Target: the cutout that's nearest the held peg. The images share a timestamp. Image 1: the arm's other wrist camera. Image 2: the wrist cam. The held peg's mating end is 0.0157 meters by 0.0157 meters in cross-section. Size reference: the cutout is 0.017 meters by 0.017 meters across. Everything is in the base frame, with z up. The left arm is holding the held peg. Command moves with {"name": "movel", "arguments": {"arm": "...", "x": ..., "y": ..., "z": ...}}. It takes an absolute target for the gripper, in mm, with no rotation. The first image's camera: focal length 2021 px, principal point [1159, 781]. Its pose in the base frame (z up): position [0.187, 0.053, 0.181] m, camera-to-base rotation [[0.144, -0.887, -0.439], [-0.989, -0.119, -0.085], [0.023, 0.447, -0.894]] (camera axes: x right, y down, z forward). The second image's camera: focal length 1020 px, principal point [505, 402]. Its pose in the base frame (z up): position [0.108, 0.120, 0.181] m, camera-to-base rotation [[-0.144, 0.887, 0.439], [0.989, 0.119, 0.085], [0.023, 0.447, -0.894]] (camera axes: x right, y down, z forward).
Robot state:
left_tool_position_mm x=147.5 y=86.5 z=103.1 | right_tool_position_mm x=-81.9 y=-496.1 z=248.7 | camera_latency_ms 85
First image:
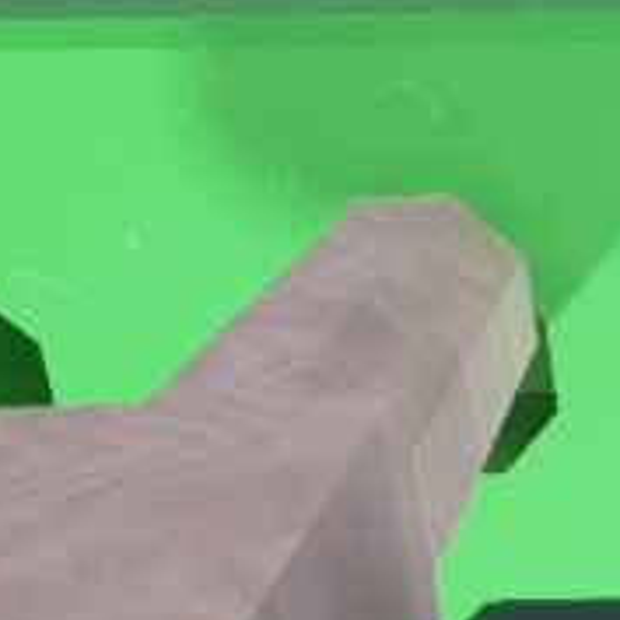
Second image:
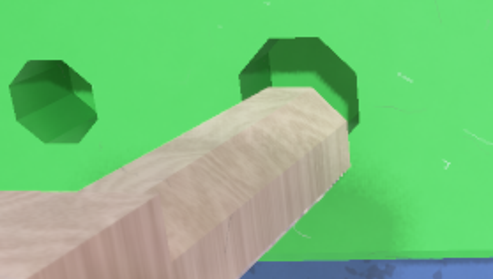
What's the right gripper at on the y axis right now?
-496.1
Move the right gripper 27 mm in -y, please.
{"name": "movel", "arguments": {"arm": "right", "x": -81.9, "y": -523.1, "z": 248.7}}
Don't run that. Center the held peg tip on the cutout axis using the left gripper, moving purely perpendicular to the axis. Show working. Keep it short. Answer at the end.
Now at x=147.5 y=86.5 z=103.1
Move by x=-5.7 y=-0.4 z=0.0
x: 147.5 - 5.7 = 141.8
y: 86.5 - 0.4 = 86.1
z: 103.1 + 0.0 = 103.1
So: {"name": "movel", "arguments": {"arm": "left", "x": 141.8, "y": 86.1, "z": 103.1}}
